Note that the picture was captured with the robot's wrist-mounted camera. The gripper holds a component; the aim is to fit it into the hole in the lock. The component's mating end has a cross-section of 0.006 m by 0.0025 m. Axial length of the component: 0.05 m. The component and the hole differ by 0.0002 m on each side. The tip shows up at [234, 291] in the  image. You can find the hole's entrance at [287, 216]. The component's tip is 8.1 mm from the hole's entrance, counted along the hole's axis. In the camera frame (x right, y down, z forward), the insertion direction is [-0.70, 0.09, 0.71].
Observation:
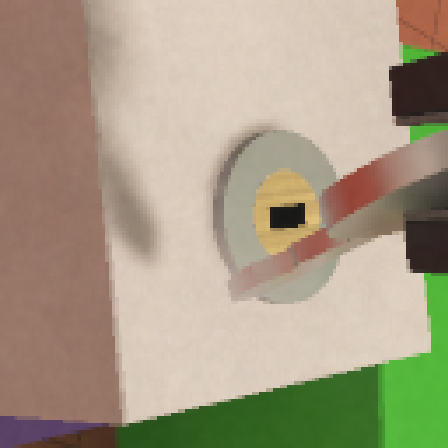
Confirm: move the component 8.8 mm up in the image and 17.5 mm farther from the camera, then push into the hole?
No. Swing the component's rear end 17 deg down in the image and 5 deg farther from the camera, pivoting on its tip. Then make that move, and slide it straight in.
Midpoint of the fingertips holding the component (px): [432, 166]
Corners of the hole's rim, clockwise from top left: [268, 207], [303, 203], [305, 225], [270, 230]
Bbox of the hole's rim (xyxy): [268, 203, 305, 230]
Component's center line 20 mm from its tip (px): [344, 233]
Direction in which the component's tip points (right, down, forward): [-0.59, 0.39, 0.71]
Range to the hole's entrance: 19.5 cm
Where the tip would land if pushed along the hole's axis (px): [188, 292]
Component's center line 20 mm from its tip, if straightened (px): [364, 289]
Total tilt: 18 deg
